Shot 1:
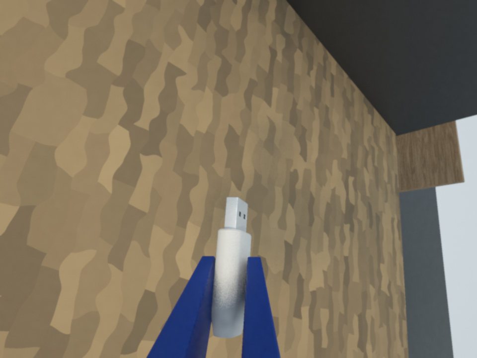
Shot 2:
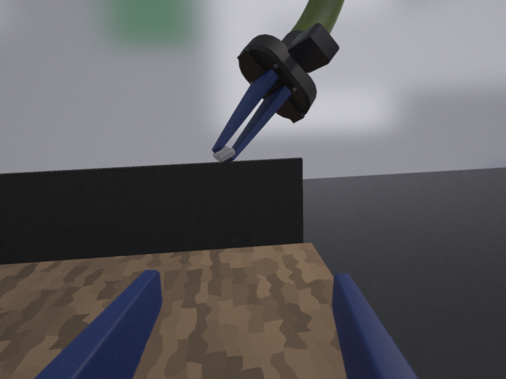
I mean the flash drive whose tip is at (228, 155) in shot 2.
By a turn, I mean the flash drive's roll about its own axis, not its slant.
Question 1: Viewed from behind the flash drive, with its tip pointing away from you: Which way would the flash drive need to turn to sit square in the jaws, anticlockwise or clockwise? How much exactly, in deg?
Clockwise, 16.4°
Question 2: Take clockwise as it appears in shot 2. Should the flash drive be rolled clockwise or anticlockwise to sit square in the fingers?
Anticlockwise
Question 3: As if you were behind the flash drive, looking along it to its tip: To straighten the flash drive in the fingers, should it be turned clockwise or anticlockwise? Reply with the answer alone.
Clockwise
